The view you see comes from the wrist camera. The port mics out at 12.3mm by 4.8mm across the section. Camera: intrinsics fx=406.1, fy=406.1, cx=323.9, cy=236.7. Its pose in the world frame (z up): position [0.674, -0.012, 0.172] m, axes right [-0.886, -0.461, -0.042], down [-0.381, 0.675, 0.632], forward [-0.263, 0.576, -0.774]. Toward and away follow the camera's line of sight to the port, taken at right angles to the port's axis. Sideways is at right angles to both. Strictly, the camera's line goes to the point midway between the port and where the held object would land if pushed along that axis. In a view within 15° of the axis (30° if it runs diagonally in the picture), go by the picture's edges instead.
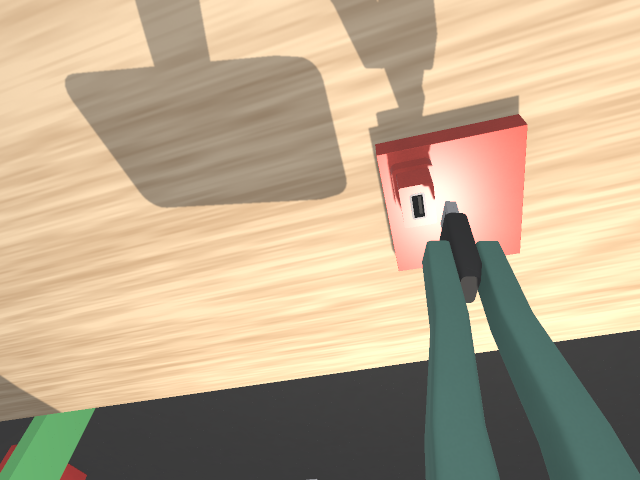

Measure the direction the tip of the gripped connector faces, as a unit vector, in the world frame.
[-0.05, -0.01, -1.00]
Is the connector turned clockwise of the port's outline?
Yes.
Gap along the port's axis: 9.1 mm
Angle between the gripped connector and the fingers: 8 degrees
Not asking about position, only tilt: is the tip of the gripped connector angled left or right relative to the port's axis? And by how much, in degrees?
Right, 2 degrees
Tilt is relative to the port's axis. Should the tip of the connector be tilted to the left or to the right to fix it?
The tip should be tilted to the left.
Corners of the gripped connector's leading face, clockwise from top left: (445, 200), (456, 201), (450, 224), (440, 223)
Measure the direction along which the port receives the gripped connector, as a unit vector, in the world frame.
[0.00, 0.00, -1.00]
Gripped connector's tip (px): (448, 212)
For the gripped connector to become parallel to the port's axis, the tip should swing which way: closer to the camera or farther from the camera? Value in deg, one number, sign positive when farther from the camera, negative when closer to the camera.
-2
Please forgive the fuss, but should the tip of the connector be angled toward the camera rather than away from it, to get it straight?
Yes
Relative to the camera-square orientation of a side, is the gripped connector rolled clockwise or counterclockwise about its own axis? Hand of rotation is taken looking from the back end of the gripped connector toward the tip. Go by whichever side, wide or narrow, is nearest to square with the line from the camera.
Clockwise
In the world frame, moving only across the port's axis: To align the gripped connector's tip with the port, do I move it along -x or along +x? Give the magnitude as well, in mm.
+x, 8.0 mm
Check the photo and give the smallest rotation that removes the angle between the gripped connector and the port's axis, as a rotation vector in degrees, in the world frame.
[1, -3, 0]
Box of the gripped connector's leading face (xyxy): [440, 200, 456, 224]
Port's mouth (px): (418, 206)
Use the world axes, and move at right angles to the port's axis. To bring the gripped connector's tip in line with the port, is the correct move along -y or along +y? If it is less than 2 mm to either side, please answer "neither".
+y
